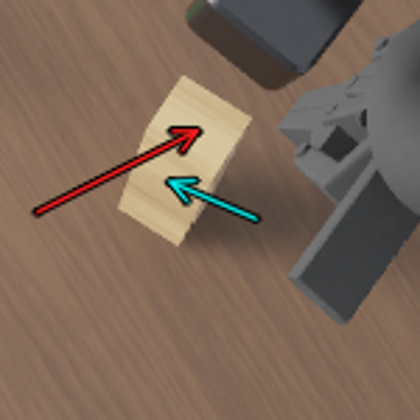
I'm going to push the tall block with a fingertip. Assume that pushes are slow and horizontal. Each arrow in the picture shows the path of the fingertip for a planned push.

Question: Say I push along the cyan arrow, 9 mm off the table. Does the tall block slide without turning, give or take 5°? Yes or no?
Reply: No

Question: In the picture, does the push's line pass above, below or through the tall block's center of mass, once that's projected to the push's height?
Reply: Above it

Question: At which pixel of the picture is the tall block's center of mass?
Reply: (180, 166)

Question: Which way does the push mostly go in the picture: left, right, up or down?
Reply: left
